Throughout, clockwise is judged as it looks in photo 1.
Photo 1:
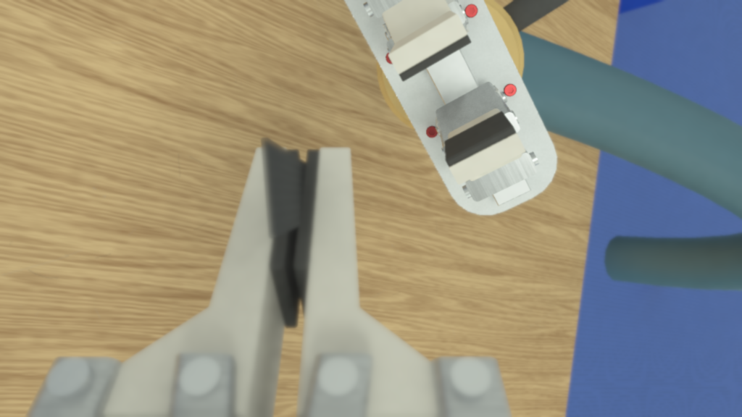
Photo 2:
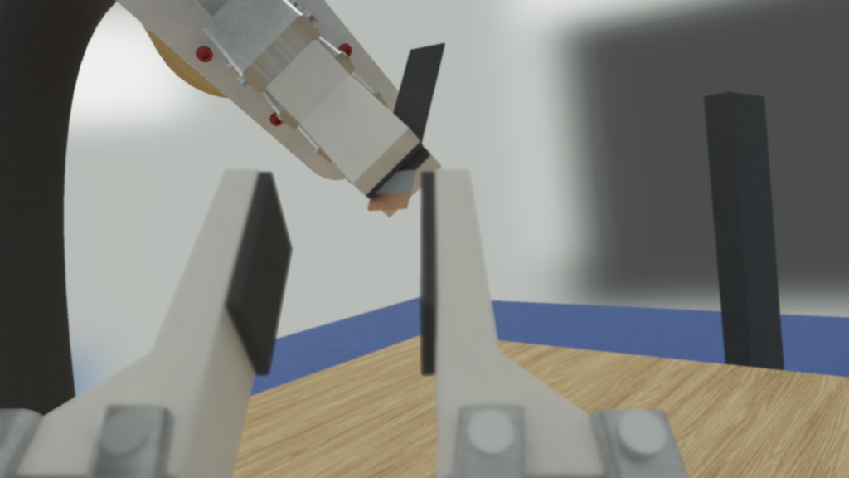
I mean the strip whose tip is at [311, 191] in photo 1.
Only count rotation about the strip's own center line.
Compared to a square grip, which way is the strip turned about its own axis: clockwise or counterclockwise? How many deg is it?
Counterclockwise, 4 degrees

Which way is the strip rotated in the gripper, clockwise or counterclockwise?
Counterclockwise
